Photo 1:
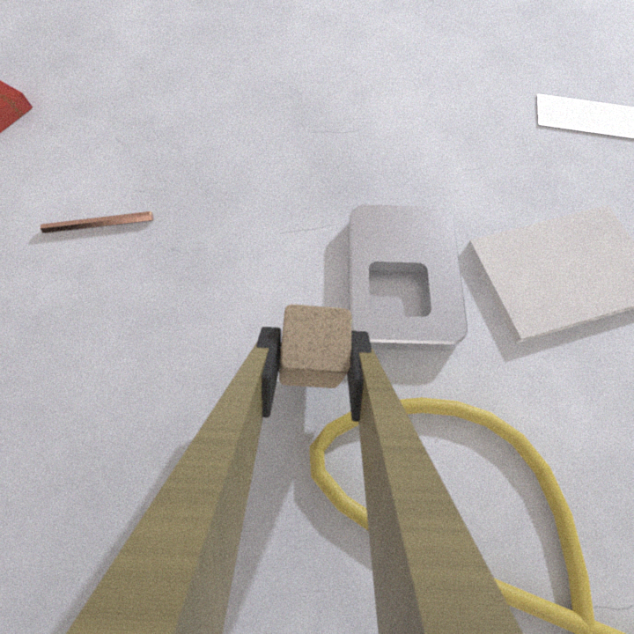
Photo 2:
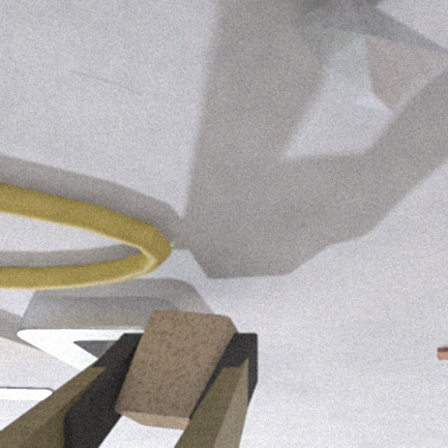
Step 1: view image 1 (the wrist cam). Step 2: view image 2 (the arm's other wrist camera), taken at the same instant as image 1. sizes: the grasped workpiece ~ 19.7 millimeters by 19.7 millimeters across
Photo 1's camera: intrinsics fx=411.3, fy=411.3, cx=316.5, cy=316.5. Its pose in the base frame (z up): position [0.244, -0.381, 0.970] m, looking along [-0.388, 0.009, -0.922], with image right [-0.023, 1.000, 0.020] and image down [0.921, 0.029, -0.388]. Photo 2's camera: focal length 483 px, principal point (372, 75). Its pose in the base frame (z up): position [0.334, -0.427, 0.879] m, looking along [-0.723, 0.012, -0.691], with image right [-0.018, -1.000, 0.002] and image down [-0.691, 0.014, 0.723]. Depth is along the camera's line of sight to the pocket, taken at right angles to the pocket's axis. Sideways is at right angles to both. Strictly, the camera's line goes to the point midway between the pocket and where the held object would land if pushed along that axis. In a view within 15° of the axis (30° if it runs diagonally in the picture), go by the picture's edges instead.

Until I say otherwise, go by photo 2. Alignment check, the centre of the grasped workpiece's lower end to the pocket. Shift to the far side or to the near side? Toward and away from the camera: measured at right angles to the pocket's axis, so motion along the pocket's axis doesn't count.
Far side
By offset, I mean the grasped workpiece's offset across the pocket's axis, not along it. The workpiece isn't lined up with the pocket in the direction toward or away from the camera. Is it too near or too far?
Too near
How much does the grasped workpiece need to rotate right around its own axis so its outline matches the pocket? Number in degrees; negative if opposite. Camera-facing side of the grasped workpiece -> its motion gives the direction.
-1
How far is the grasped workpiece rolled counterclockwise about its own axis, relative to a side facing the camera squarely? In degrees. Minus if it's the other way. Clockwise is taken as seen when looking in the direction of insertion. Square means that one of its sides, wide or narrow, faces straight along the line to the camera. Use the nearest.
+20
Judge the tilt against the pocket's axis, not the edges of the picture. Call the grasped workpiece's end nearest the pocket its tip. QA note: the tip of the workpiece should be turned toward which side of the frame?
Left
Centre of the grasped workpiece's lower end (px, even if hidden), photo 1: (310, 357)
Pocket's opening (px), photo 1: (399, 288)
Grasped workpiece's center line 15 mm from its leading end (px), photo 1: (315, 343)
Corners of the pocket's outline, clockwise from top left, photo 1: (368, 261), (427, 262), (432, 317), (370, 315)
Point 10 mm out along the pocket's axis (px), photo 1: (405, 274)
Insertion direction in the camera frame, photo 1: [-0.02, 0.39, 0.92]
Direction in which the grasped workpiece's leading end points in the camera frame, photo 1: [-0.11, 0.37, 0.92]
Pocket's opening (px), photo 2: (121, 350)
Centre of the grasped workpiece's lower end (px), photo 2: (200, 324)
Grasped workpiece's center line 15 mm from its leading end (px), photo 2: (178, 394)
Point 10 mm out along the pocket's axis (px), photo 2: (108, 390)
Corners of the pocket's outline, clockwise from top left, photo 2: (67, 340), (145, 339), (169, 360), (100, 360)
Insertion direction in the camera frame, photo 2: [0.00, -0.72, 0.69]
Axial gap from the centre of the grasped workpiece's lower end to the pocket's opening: 1 mm
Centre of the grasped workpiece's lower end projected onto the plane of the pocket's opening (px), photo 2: (201, 320)
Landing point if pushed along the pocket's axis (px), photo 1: (310, 358)
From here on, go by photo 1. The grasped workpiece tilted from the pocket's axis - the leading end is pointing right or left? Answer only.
Left
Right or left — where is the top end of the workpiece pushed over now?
It is pushed over to the right.
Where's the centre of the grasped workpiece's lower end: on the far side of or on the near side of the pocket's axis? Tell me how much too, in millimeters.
34 mm to the near side
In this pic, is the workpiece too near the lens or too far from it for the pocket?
Too near
